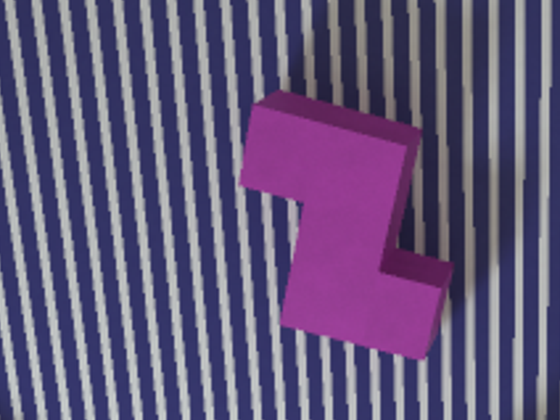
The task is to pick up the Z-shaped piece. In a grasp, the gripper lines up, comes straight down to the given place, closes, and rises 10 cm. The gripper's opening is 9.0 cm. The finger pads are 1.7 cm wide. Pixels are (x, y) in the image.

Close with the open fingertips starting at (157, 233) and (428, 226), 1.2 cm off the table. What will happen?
It's held firmly, and lifts cleanly.
